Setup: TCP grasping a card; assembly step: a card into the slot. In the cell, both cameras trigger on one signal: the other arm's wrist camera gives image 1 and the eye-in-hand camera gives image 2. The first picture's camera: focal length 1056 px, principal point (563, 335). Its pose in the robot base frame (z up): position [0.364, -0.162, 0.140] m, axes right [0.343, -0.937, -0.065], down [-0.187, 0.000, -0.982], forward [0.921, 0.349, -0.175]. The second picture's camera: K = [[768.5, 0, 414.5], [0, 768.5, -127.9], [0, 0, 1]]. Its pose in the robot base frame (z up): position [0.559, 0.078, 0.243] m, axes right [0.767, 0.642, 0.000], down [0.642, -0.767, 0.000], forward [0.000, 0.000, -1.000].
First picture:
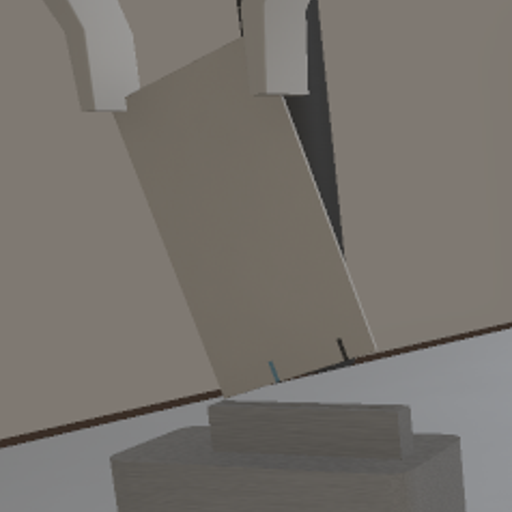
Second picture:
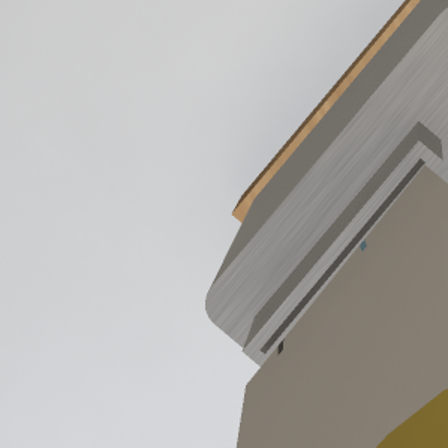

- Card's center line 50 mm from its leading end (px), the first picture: (230, 199)

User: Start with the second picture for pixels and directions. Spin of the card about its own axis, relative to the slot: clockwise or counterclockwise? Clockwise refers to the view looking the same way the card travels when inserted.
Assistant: Clockwise

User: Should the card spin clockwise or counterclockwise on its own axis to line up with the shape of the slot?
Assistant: Counterclockwise
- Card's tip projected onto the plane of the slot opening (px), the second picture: (344, 251)
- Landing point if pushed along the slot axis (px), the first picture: (301, 406)
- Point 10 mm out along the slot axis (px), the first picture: (301, 369)
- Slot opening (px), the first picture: (305, 405)
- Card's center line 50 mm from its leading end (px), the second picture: (360, 363)
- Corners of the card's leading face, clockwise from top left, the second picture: (420, 169), (423, 172), (254, 382), (250, 378)

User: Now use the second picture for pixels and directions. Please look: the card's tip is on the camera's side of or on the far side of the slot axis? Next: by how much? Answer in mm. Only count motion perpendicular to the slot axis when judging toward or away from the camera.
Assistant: Camera's side, 1.2 mm

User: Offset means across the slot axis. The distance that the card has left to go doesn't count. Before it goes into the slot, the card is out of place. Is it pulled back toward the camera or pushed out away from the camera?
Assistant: Pulled back
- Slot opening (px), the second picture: (342, 256)

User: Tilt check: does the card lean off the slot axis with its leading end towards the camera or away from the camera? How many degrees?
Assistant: Away, 15 deg

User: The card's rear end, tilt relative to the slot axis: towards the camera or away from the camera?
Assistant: Towards
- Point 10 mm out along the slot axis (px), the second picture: (338, 280)
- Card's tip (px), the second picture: (341, 271)
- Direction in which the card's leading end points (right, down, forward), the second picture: [-0.15, 0.23, 0.96]

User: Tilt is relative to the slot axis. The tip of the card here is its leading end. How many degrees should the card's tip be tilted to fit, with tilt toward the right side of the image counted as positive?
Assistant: 6°
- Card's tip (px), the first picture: (298, 375)
